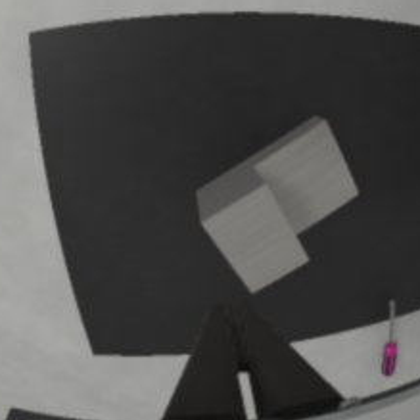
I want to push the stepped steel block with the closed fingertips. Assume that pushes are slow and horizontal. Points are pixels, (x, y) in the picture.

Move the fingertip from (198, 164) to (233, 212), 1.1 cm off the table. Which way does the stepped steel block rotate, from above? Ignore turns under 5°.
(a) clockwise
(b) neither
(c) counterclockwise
c
